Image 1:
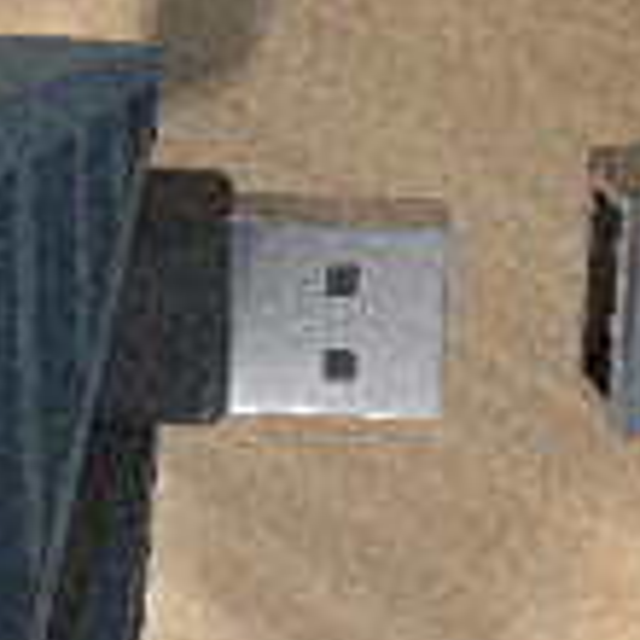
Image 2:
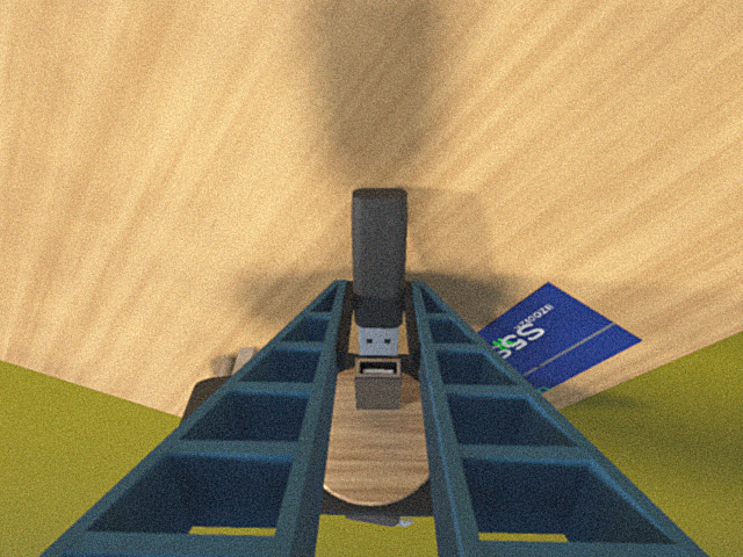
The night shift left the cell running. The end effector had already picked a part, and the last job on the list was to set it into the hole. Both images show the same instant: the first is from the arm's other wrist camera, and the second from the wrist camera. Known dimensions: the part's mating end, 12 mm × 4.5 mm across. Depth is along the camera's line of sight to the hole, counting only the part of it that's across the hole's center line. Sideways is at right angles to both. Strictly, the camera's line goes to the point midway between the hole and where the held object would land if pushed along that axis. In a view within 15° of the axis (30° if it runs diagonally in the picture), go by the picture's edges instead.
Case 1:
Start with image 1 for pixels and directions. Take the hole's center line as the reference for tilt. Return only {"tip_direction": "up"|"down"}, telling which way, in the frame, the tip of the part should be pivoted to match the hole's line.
{"tip_direction": "up"}
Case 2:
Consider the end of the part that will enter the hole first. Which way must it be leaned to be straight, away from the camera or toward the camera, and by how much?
Away from the camera, 12°
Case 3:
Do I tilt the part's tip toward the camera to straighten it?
No.
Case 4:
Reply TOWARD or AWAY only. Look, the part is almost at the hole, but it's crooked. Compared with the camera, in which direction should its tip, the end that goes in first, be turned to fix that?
AWAY
